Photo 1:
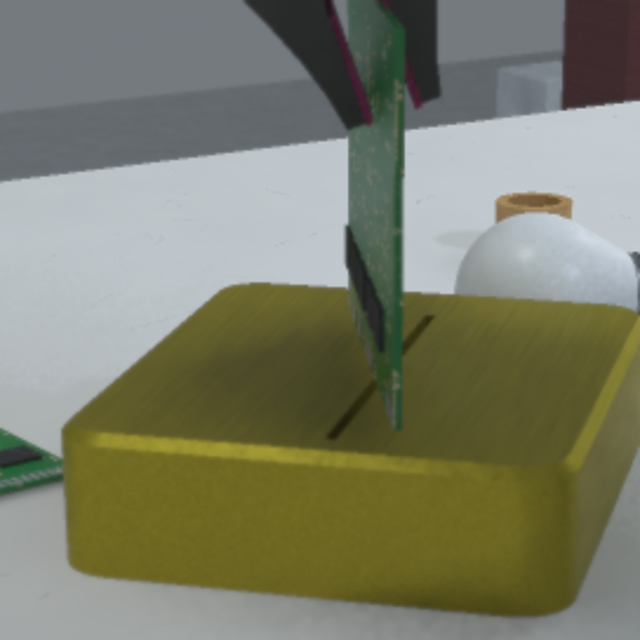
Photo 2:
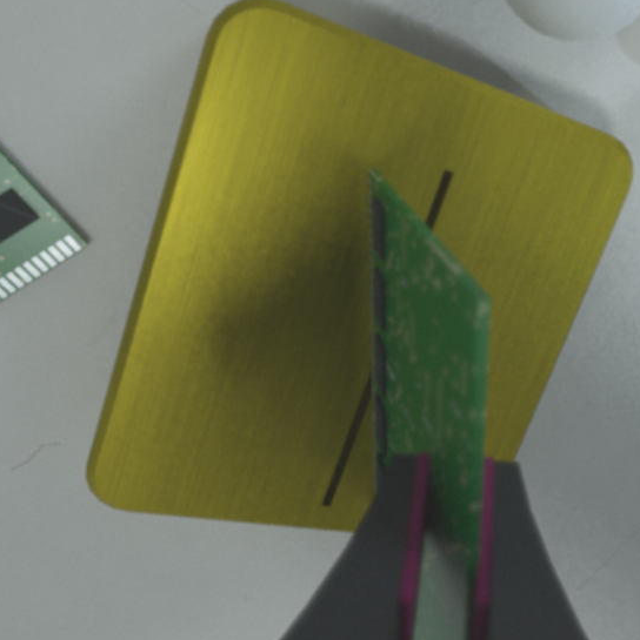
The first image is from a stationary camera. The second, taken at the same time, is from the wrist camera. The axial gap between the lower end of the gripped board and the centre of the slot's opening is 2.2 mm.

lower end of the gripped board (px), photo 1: (372, 362)
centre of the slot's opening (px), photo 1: (384, 371)
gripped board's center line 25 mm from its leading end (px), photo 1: (373, 235)
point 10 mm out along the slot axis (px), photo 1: (385, 322)
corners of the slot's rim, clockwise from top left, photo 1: (424, 316), (434, 317), (338, 437), (325, 436)
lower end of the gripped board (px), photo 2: (375, 357)
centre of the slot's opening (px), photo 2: (384, 347)
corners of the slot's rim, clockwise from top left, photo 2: (442, 175), (451, 178), (332, 501), (323, 500)
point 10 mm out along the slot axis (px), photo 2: (393, 368)
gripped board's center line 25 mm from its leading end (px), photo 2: (398, 417)
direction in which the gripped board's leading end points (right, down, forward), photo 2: [-0.32, -0.32, 0.89]
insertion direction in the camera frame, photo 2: [-0.32, -0.32, 0.89]
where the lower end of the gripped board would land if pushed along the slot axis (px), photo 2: (373, 352)
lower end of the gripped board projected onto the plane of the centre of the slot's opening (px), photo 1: (372, 373)

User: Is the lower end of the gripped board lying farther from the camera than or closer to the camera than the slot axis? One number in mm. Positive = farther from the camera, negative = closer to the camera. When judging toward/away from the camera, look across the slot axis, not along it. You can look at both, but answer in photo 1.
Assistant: -1.1

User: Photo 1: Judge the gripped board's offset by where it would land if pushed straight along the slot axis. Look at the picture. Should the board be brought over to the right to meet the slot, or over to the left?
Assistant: right

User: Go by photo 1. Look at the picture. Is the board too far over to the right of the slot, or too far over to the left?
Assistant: left

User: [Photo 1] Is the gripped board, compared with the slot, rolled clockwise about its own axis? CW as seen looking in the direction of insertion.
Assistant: no

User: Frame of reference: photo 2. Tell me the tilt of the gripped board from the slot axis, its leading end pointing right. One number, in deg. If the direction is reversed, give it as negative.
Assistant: 0
